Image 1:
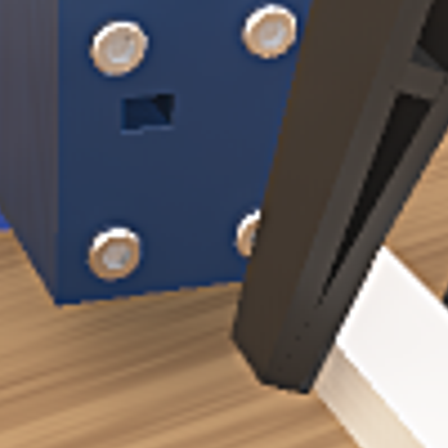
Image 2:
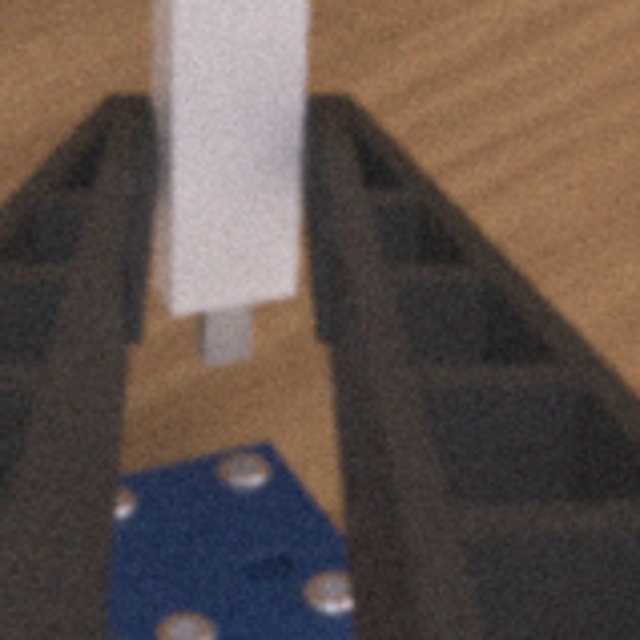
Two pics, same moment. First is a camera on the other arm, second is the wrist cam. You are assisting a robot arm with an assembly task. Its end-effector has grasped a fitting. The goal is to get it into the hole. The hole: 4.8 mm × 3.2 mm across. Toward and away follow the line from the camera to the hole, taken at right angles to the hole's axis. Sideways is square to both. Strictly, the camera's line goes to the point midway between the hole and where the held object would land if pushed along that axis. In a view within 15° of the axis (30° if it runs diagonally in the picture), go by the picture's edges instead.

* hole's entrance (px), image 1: [147, 113]
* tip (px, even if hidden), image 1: [282, 238]
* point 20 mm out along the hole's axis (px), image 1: [219, 204]
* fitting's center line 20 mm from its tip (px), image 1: [376, 343]
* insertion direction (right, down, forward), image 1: [-0.28, -0.32, 0.90]
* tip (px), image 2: [223, 354]
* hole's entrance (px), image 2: [268, 564]
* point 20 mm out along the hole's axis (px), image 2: [272, 395]
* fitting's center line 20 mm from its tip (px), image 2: [227, 154]
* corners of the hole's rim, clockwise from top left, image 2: [239, 560], [283, 548], [297, 567], [252, 580]
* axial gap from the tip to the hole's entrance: 24.5 mm
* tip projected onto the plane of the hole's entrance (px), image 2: [222, 565]
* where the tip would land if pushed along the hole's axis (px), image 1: [189, 123]
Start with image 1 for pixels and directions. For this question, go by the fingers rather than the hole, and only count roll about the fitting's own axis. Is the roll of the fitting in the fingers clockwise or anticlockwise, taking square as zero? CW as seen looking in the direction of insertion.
anticlockwise
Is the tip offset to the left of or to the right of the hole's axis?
right
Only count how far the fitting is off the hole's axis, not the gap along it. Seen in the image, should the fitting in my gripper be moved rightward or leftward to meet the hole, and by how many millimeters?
Leftward, 2.5 mm
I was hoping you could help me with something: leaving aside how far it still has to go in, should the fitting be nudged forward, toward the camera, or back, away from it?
forward
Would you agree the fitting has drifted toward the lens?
No
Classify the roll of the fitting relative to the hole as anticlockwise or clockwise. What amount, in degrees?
clockwise, 3.9°
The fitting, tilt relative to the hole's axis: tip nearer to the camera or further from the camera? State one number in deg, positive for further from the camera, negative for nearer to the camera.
1.5
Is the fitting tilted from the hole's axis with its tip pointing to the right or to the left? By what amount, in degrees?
left, 1.5°
